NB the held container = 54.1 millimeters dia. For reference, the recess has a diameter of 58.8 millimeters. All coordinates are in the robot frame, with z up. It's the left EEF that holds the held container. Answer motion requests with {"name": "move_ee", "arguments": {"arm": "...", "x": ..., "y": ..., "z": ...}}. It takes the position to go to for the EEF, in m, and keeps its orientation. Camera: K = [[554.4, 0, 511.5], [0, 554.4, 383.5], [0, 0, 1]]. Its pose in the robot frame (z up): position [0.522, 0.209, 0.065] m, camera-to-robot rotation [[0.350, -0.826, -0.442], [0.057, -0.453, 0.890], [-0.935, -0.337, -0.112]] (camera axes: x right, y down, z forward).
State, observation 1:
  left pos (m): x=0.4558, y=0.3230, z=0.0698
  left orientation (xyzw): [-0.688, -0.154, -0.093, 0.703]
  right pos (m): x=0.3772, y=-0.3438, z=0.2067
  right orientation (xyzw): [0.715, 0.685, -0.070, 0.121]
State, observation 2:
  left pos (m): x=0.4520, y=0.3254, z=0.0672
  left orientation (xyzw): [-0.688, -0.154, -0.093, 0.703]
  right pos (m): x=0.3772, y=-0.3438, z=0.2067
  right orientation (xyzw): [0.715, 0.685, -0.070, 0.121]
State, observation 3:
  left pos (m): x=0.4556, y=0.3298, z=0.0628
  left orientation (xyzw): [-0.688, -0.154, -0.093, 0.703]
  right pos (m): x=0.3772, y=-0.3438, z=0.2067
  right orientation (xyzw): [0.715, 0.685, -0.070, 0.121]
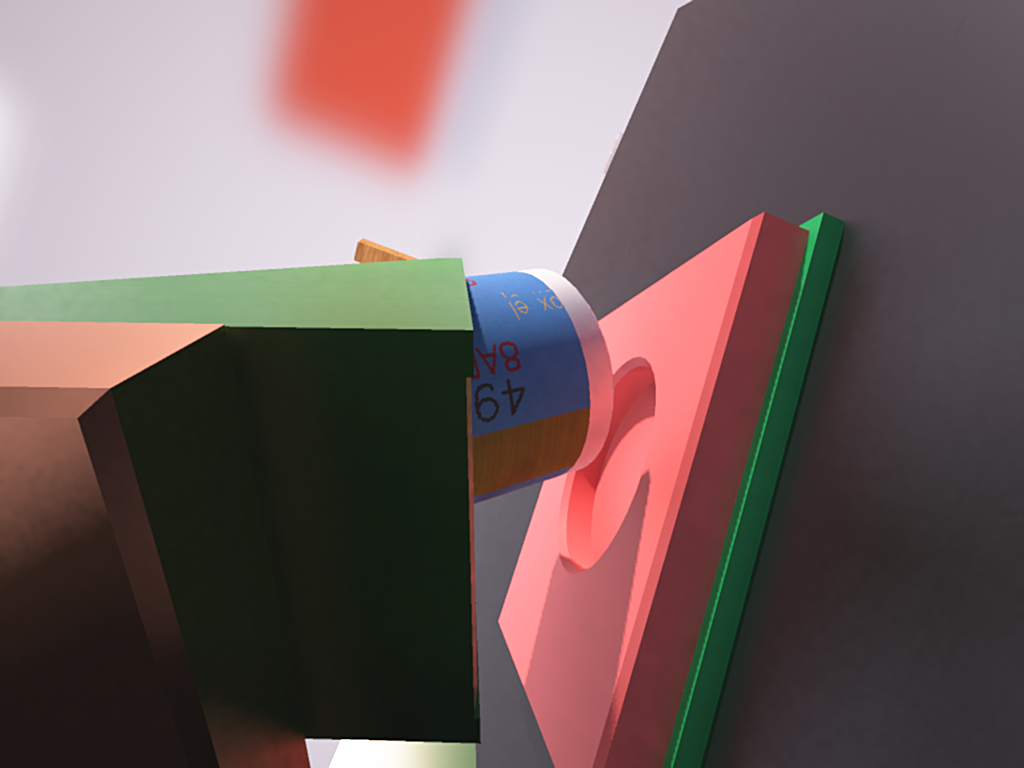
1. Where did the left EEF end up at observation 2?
x=0.4520, y=0.3254, z=0.0672
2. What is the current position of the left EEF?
x=0.4556, y=0.3298, z=0.0628
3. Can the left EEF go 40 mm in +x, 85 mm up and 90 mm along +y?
{"name": "move_ee", "arguments": {"arm": "left", "x": 0.4956, "y": 0.4198, "z": 0.1478}}
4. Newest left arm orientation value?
[-0.688, -0.154, -0.093, 0.703]
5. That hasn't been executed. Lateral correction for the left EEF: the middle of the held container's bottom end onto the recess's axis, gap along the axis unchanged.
{"name": "move_ee", "arguments": {"arm": "left", "x": 0.4365, "y": 0.3254, "z": 0.0628}}
